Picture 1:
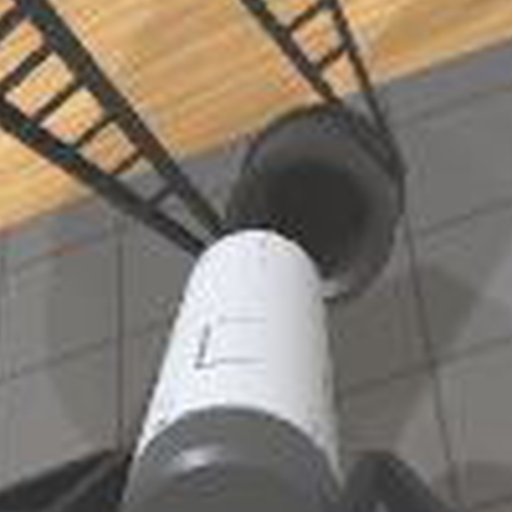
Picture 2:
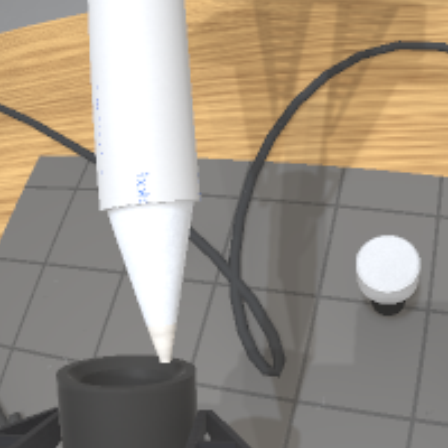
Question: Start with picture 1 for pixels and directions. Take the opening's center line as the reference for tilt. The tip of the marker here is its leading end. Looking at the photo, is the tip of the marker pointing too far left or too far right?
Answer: It's pointing too far left.
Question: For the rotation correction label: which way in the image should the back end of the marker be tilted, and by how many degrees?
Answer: Left, 4.9°
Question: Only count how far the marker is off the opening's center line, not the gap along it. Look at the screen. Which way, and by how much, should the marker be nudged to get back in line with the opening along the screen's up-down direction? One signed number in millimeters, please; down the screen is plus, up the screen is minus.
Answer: -3.3 mm
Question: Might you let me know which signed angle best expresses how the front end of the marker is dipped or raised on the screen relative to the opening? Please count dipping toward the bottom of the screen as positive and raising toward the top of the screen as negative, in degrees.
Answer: +1.6°
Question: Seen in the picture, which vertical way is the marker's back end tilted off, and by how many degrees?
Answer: Up, 1.6°
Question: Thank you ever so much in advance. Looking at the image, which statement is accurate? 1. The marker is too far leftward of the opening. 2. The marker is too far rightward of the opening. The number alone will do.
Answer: 1
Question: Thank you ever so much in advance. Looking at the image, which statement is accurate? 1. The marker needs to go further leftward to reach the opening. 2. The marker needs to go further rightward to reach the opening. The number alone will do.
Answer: 2
